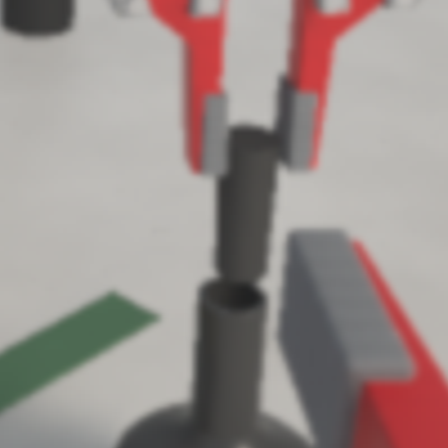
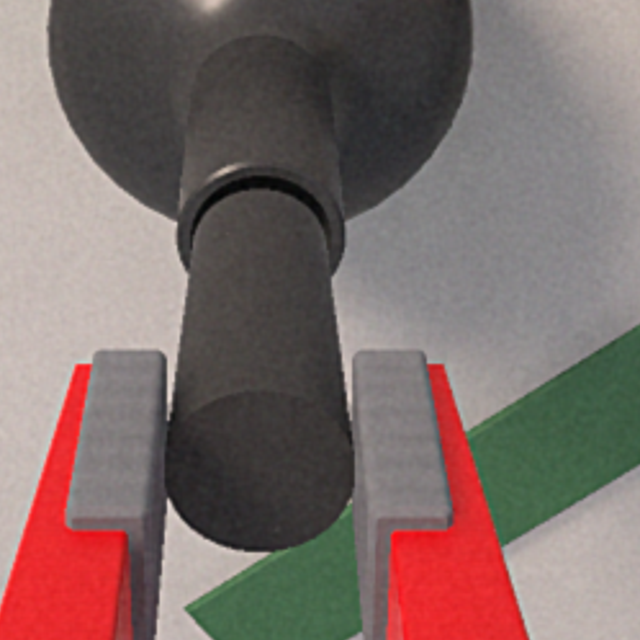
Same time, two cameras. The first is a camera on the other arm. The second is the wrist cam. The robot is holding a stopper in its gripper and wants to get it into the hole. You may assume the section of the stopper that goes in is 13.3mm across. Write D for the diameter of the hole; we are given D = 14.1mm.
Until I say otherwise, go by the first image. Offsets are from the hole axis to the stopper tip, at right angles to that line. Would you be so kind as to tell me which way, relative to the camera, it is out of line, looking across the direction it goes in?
Toward the camera

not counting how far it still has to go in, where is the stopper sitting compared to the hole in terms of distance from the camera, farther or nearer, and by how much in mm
nearer, 3.8 mm

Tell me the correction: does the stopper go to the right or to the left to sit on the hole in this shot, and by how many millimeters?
To the left, 1.3 millimeters

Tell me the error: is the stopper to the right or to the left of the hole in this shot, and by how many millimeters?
To the right, 1.3 millimeters

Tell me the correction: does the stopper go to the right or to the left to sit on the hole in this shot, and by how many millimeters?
To the left, 1.3 millimeters
